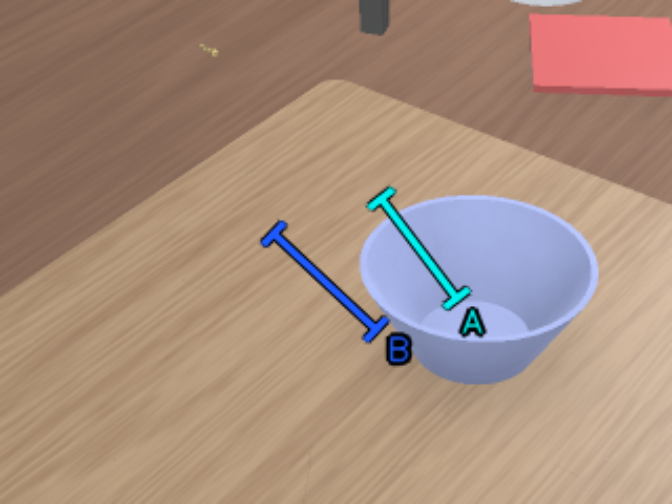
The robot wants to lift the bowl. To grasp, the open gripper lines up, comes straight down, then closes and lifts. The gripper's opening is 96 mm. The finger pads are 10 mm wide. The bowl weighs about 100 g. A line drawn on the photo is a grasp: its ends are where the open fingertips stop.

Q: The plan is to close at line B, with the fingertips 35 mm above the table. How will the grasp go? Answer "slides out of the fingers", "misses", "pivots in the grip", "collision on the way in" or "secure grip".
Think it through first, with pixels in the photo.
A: Open fingertips: (273, 233) and (375, 329)
Way in: a finger hits the bowl at (377, 302).
Answer: collision on the way in
